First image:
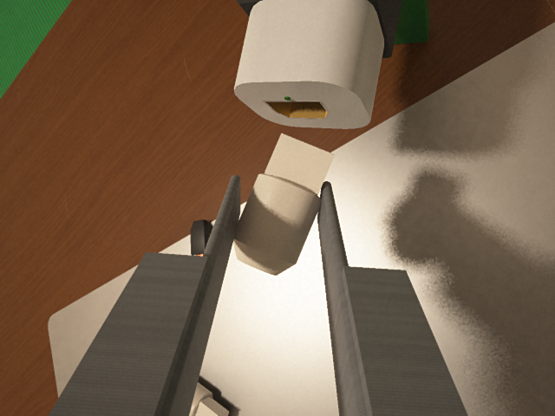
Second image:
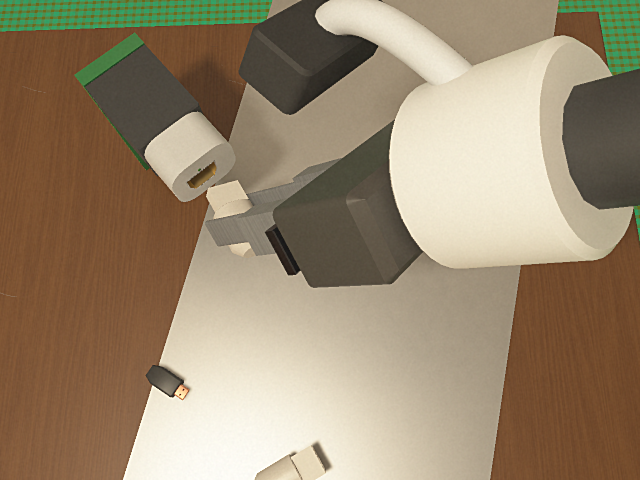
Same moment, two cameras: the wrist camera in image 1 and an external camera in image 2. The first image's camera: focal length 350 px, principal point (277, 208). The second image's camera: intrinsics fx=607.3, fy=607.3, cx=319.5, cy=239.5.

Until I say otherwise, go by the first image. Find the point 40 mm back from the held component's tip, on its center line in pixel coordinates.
(261, 256)

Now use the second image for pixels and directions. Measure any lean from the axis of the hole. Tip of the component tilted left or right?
Right

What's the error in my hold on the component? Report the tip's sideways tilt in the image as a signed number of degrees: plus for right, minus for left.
10°

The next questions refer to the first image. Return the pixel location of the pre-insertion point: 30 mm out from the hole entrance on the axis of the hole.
(281, 197)

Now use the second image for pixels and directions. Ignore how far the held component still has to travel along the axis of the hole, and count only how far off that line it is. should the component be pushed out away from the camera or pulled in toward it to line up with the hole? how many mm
pulled in toward the camera, 6 mm

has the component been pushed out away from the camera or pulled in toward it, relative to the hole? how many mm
pushed out away from the camera, 6 mm

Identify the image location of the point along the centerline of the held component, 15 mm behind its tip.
(232, 210)

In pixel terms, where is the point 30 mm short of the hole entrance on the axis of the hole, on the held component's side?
(235, 213)

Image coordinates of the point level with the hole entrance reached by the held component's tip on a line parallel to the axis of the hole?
(209, 177)

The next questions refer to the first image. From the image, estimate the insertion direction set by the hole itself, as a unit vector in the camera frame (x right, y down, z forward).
[0.20, -0.98, 0.07]

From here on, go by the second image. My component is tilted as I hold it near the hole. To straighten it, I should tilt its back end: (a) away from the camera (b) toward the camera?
a

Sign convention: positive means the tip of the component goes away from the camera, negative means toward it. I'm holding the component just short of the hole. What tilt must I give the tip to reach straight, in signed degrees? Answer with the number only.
-6

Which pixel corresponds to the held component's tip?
(221, 190)

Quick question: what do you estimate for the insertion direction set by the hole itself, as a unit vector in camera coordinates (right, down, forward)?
[-0.65, -0.71, 0.26]

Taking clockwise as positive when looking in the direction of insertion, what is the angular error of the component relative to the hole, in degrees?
25°

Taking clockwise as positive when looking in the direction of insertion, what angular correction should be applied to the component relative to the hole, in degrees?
-25°

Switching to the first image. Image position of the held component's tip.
(306, 148)

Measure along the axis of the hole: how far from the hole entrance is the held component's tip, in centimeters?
1.1 cm

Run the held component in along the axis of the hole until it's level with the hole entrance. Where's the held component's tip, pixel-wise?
(313, 116)

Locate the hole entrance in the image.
(299, 110)

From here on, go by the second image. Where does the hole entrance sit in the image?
(203, 176)

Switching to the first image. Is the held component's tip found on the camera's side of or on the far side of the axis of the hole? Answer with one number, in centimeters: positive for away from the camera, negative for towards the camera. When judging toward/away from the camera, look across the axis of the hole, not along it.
0.4

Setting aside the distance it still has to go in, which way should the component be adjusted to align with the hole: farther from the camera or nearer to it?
Nearer
